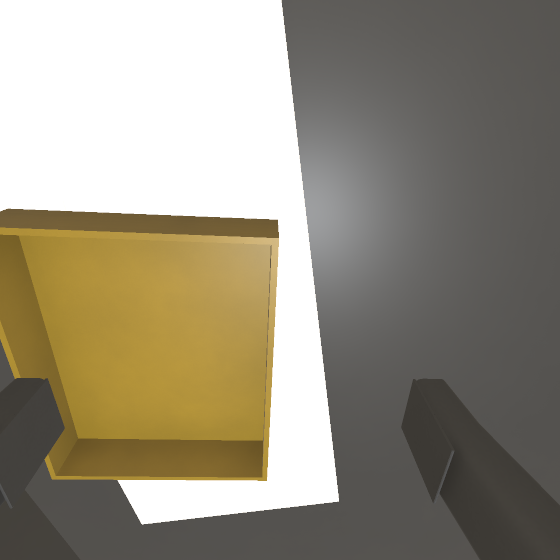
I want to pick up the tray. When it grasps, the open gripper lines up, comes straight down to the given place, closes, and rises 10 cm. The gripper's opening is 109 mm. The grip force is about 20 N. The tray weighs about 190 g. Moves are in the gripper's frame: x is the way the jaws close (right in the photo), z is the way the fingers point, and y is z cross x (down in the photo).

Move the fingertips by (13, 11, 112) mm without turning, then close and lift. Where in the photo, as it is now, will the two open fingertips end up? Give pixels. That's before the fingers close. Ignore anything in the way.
(184, 279) and (358, 282)

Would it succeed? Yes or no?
Yes

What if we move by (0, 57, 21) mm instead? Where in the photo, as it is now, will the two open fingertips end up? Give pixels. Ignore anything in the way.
(118, 464) and (367, 462)

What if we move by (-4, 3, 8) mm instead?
(62, 392) and (384, 392)

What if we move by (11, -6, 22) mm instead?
(117, 343) and (416, 345)

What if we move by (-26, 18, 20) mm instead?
(30, 398) and (315, 398)

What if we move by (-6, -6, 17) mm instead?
(63, 352) and (375, 353)

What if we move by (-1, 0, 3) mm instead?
(60, 395) and (400, 395)

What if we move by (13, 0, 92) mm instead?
(176, 277) and (371, 279)
